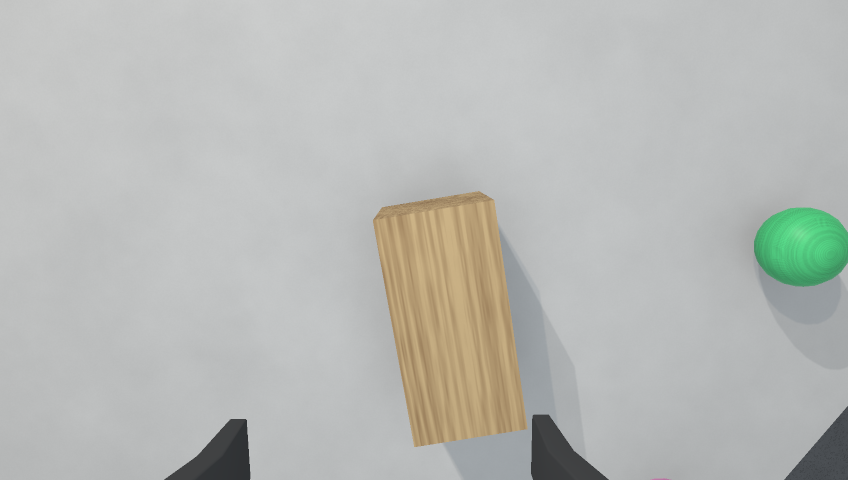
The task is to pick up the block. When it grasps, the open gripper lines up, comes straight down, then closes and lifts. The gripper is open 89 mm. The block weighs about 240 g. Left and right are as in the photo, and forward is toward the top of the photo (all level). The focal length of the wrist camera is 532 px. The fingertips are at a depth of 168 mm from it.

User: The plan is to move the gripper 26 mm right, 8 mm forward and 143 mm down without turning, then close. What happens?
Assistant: It's held firmly, and lifts cleanly.
